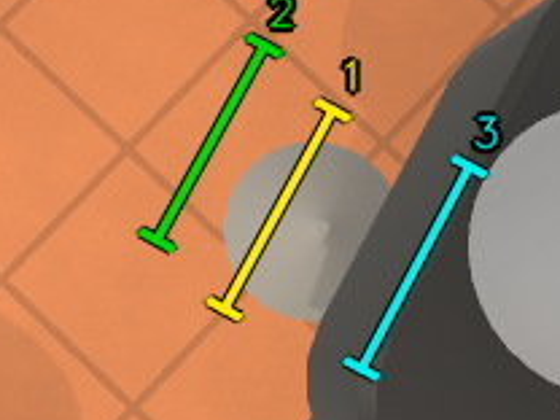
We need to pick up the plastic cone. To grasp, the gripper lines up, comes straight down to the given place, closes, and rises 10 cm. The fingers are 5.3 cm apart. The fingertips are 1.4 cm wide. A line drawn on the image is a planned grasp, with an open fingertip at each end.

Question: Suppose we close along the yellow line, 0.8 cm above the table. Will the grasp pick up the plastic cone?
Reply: No
